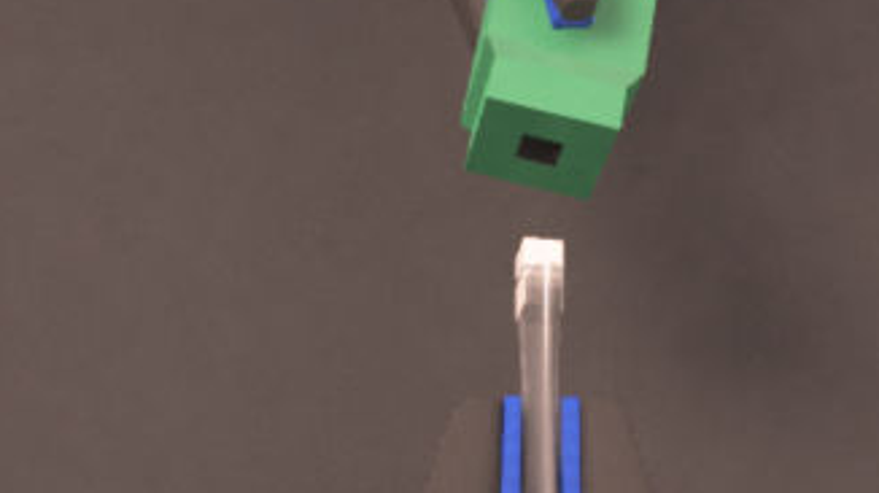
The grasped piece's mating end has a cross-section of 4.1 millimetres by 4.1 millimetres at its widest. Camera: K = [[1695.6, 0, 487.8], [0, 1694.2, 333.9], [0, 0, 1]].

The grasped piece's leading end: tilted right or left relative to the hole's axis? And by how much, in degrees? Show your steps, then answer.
Leading end at (539, 249)
20 mm back along its center line: (539, 423)
If it were straight, that would be at (508, 419)
The difference has a component of 31.2 px right
At about 10.15 px/mm, that's 31.2 / 10.15 = 3.1 mm
Its back end leans asin(3.1 / 20) = 9° that way, so its leading end points left
So: left, 9°
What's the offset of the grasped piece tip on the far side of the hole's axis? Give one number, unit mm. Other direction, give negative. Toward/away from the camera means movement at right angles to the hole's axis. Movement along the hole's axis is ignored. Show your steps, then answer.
Leading end at (539, 249), hole at (539, 150)
Gap along the axis ≈ 18.8 mm
Pushed straight in, it lands at (565, 105)
Its miss has a component of 49.1 px toward the camera
Scale that way ≈ 5.27 px/mm
Offset = 49.1 / 5.27 = 9.3 mm
So: -9.3
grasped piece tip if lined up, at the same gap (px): (513, 290)
